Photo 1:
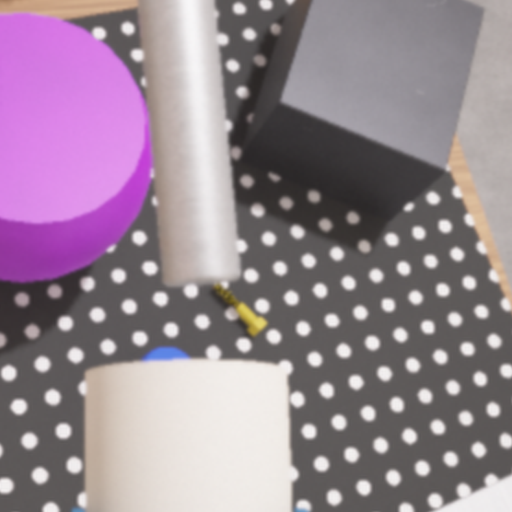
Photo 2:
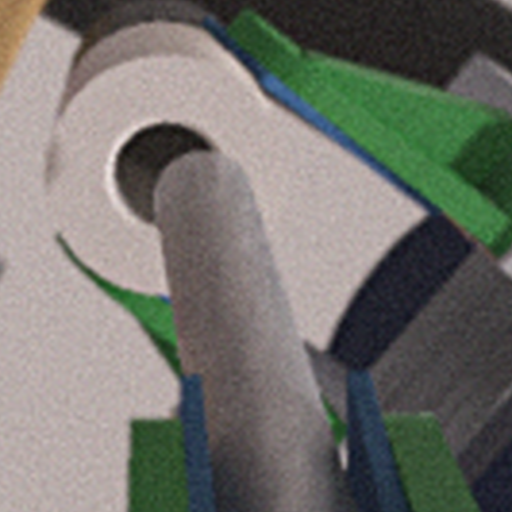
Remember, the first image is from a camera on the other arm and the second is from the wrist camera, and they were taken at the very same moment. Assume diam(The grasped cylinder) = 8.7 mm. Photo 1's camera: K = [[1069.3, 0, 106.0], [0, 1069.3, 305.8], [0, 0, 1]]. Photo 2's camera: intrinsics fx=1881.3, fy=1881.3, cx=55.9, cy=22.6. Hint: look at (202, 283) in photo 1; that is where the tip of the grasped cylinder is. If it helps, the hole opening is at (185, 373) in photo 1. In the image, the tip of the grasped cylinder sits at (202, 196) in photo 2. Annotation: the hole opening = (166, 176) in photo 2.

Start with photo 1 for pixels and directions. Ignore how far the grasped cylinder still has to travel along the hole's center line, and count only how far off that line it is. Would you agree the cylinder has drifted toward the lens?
Yes
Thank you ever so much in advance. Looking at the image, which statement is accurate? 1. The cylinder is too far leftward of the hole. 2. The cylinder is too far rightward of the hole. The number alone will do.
2
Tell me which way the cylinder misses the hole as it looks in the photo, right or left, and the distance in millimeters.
Right, 2 millimeters
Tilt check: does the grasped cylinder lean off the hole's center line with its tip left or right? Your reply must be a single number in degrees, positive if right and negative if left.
+4
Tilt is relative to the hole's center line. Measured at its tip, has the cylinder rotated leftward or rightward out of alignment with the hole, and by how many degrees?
Rightward, 4°
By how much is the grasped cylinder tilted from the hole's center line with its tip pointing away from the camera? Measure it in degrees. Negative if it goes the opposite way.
+8
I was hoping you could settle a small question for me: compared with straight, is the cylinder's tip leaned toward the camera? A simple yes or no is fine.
No
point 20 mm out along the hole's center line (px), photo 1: (182, 202)
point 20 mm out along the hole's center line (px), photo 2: (170, 219)
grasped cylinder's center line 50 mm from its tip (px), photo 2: (269, 467)
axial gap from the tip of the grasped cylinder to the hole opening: 10 mm
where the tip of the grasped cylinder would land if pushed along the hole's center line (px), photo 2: (198, 176)
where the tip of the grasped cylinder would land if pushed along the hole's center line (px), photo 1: (204, 370)
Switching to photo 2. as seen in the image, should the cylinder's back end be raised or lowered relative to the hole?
it should be raised.
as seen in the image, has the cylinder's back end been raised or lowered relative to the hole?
it's been lowered.
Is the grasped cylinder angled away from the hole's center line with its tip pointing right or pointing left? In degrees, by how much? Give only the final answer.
left, 3°
